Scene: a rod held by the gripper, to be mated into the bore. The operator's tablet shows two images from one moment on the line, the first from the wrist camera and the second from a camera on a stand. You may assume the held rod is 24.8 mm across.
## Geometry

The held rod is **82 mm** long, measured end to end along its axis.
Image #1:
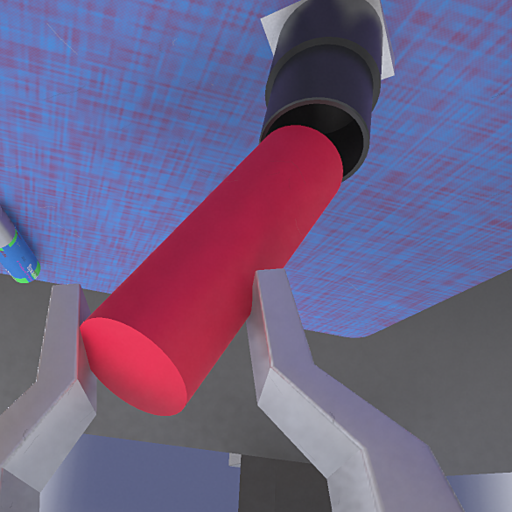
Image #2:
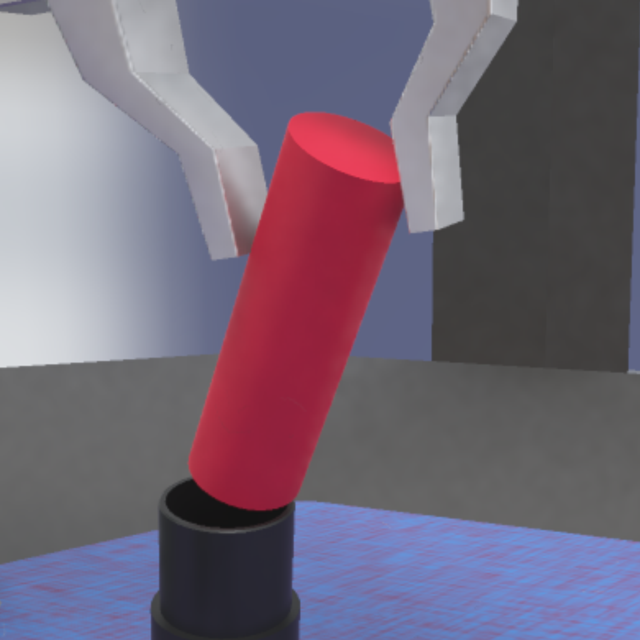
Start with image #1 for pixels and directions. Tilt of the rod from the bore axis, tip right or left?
right

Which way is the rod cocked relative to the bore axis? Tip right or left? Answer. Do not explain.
right

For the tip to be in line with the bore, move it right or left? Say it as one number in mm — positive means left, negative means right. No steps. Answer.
-3

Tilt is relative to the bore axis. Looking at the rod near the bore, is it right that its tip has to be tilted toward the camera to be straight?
Yes

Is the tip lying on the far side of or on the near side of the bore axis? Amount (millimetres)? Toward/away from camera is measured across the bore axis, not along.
far side, 3 mm

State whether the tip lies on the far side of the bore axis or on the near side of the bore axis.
far side

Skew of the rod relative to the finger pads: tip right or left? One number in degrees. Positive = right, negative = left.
34
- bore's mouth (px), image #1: [312, 148]
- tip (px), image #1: [297, 170]
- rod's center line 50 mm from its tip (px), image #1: [210, 273]
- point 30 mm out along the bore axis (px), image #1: [300, 223]
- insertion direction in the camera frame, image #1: [0.27, -0.81, 0.53]
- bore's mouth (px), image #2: [227, 500]
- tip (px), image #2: [245, 472]
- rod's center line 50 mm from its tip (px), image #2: [307, 286]
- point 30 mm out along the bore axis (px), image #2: [228, 374]
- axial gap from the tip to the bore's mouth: 6 mm
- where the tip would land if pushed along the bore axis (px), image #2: [245, 497]
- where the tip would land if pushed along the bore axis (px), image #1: [299, 156]

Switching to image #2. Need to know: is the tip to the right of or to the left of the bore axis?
right

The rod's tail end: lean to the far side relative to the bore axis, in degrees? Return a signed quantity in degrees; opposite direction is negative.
-14

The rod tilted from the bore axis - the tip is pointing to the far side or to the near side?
far side

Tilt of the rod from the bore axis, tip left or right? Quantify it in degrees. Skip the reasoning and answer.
left, 13°

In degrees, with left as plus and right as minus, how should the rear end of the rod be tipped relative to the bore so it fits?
+13°
